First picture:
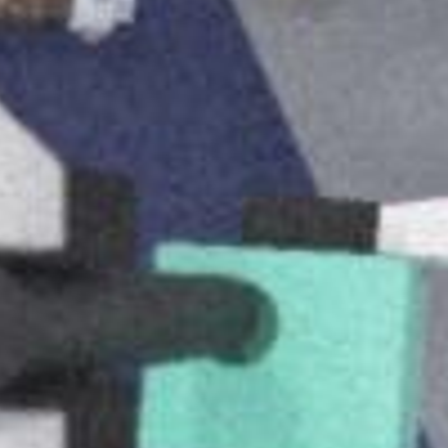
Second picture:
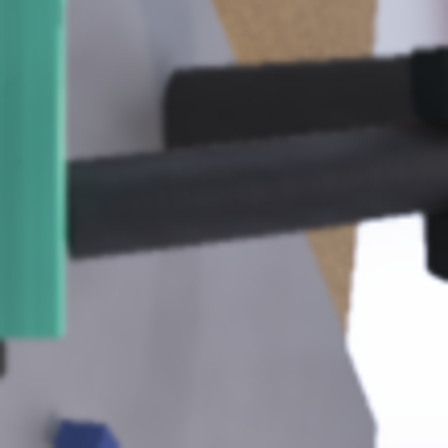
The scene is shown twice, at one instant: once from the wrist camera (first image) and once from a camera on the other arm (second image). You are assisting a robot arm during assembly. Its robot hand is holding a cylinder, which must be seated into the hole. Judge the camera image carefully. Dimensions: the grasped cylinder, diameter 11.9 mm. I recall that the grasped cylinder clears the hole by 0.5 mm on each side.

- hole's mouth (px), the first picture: (236, 323)
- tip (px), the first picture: (221, 314)
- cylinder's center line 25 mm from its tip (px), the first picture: (158, 318)
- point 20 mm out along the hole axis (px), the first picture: (201, 311)
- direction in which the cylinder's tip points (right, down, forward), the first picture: [0.24, 0.02, 0.97]
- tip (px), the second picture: (65, 211)
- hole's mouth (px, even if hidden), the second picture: (52, 202)
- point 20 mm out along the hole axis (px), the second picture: (223, 202)
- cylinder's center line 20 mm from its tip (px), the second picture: (229, 192)
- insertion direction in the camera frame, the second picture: [-0.99, -0.01, -0.16]
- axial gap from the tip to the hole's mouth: 1.6 mm
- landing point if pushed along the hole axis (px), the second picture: (52, 211)
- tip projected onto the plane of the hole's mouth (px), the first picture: (224, 315)

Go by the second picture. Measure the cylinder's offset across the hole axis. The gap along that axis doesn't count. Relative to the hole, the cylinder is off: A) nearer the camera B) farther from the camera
B

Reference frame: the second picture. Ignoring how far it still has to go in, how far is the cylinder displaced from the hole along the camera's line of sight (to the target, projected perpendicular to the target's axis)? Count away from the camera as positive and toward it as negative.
+2.1 mm

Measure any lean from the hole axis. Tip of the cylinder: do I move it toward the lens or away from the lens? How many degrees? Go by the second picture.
Away from the lens, 4°

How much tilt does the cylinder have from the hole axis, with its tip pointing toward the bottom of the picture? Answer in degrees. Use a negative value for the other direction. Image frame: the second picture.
+6

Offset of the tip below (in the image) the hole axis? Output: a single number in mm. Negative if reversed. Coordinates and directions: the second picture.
+0.9
